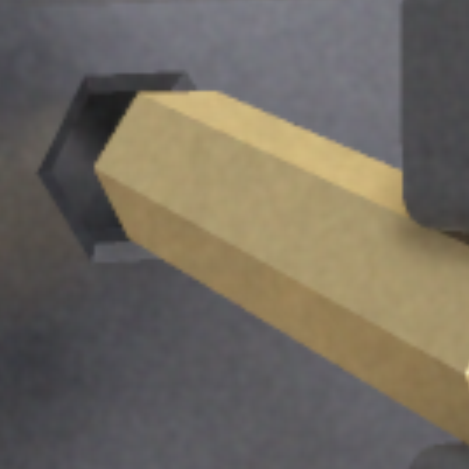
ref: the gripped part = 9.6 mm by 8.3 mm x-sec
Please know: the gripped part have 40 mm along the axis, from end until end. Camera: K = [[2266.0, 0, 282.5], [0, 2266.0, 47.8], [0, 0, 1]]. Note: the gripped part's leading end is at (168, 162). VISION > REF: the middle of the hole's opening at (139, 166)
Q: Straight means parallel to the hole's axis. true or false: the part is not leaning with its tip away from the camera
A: true
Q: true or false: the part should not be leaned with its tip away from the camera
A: false
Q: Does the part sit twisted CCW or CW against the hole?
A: It sits twisted 2° CW.
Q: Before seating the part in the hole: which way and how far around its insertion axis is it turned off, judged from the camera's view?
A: clockwise 2°
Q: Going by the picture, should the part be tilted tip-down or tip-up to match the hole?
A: tip-down
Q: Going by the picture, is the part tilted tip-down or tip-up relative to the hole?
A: tip-up
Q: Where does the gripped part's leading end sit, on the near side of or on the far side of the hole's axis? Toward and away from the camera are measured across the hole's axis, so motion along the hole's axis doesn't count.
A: far side
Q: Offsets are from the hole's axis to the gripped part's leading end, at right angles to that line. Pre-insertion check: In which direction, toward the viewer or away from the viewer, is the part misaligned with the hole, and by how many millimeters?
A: Away from the viewer, 0.6 mm
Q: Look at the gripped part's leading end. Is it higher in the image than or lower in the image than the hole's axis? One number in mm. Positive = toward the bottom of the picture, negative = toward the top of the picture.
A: -0.4
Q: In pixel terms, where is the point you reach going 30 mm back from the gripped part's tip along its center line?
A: (444, 304)
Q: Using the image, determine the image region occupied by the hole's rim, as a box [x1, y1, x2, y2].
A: [61, 89, 215, 244]
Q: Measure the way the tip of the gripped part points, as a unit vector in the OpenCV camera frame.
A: [-0.46, -0.17, 0.87]
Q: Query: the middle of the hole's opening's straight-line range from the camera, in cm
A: 13.1 cm
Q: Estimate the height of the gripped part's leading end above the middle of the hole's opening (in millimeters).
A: 2.8 mm
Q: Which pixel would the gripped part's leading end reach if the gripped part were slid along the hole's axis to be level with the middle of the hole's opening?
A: (150, 161)
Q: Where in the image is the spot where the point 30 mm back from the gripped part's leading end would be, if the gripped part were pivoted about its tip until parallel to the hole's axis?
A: (409, 183)
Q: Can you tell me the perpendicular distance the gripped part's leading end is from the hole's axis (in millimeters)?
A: 0.7 mm
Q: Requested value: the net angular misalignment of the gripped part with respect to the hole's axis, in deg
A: 11°
